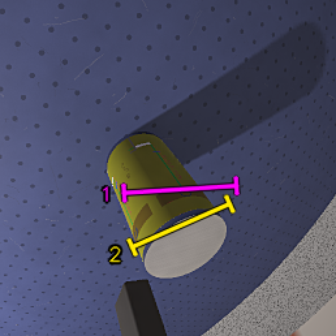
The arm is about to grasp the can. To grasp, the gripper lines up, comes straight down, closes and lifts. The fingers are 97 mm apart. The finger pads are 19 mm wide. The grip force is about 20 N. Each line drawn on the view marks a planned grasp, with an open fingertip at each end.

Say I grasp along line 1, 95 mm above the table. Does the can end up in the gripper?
No.
